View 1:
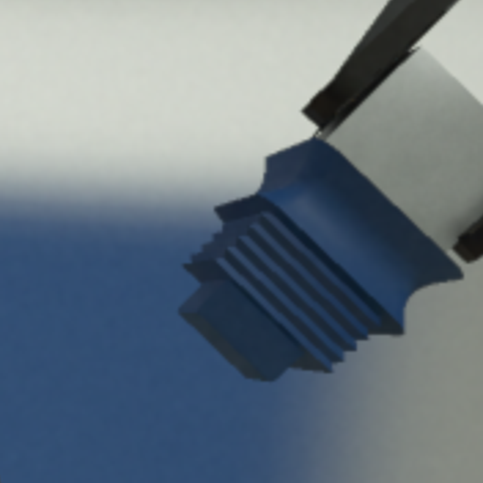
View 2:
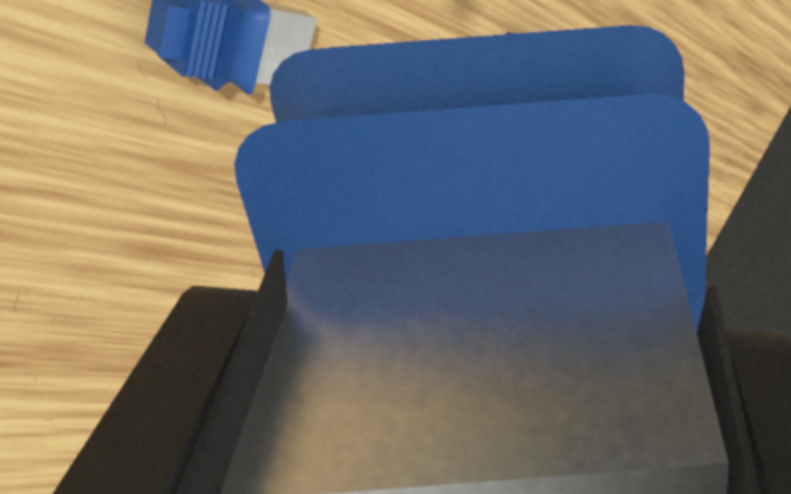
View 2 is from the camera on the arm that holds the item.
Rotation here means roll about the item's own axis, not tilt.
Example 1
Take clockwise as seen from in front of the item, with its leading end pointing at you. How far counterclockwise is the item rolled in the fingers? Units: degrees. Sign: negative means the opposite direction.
-9.6
